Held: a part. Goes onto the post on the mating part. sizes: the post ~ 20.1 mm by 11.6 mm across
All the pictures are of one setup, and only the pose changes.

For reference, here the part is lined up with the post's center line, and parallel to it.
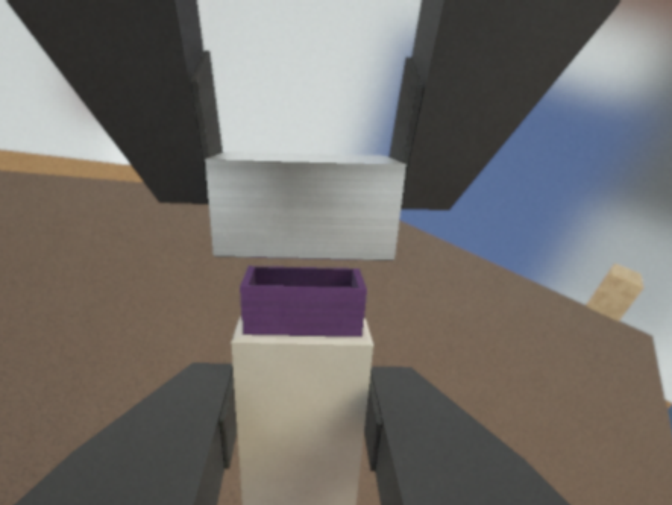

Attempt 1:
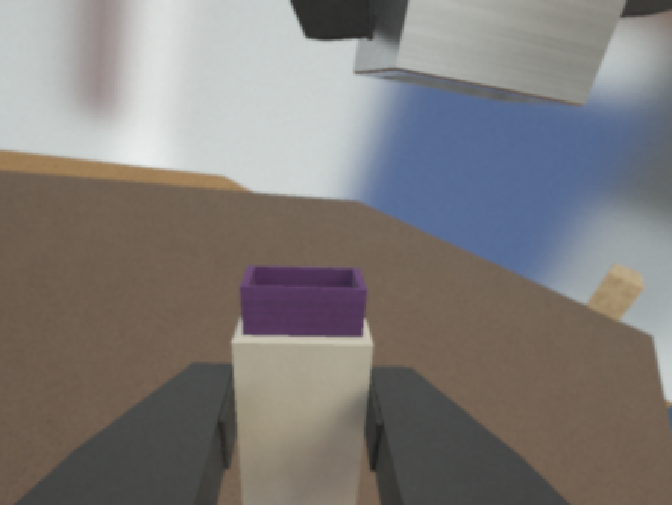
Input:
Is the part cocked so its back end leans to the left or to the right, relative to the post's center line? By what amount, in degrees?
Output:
Right, 7°
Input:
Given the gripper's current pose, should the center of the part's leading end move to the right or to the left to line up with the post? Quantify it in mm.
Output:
Left, 21 mm
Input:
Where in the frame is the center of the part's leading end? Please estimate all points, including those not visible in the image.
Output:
(460, 89)
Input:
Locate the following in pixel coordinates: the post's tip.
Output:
(303, 276)
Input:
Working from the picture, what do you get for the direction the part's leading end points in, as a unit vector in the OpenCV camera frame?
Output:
[-0.14, 0.85, 0.51]
